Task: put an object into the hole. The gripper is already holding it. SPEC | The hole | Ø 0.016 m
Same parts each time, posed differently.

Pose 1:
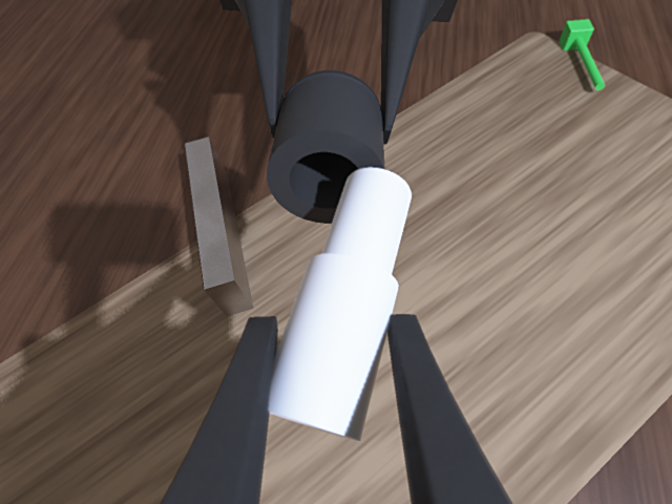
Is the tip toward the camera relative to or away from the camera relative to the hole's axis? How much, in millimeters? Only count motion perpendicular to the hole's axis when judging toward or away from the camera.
Toward, 1.2 mm

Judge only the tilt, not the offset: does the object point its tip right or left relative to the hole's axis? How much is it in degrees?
Right, 14°

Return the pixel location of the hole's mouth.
[325, 182]

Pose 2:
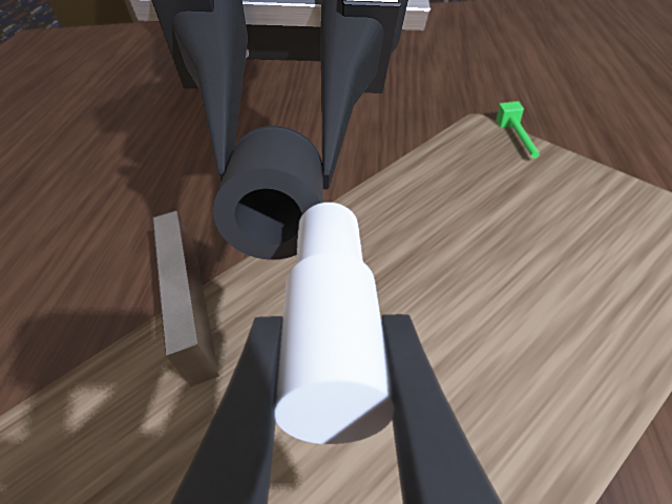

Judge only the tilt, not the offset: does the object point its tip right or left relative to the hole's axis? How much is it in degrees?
0°

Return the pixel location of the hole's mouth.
[268, 217]

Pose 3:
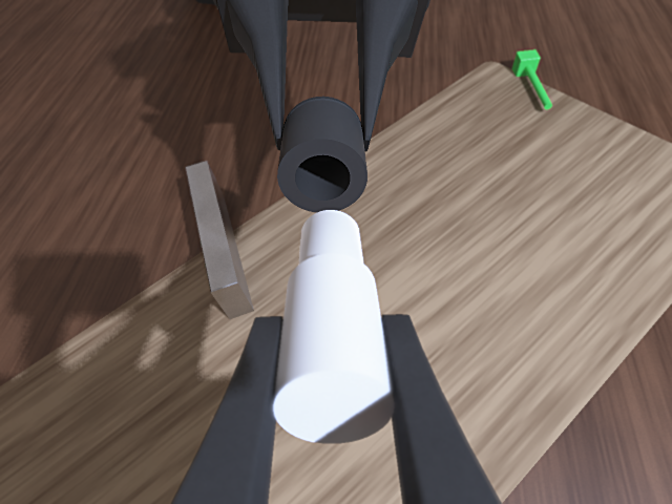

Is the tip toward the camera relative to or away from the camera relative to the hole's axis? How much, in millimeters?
Toward, 2.5 mm

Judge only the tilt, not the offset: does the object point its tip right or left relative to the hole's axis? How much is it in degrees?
0°

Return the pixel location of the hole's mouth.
[322, 178]

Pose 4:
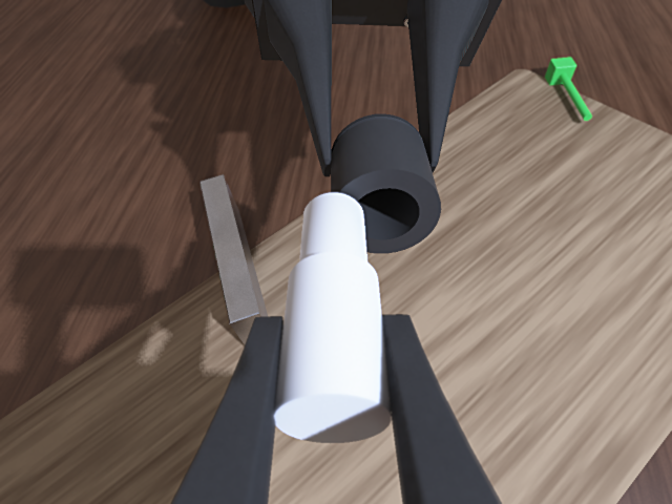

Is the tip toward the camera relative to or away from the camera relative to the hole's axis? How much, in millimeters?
Toward, 2.0 mm

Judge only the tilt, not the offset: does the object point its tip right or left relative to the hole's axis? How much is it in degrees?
0°

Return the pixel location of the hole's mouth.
[385, 215]
